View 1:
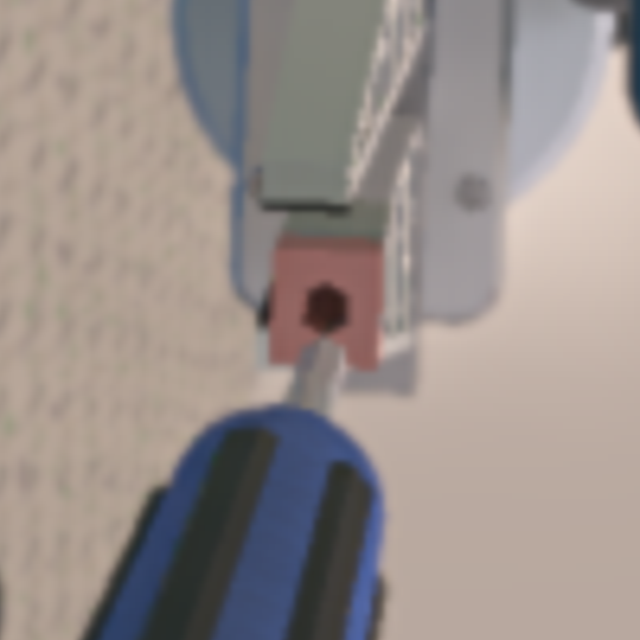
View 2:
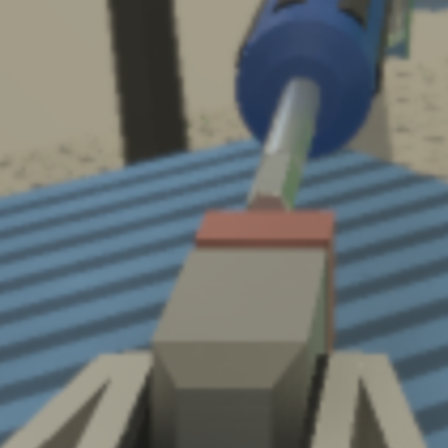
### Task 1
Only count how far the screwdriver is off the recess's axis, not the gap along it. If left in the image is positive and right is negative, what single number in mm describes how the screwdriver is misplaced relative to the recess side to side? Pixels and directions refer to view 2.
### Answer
+1.6 mm

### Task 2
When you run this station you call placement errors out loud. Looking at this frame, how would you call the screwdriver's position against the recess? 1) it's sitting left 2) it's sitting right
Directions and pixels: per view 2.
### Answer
1
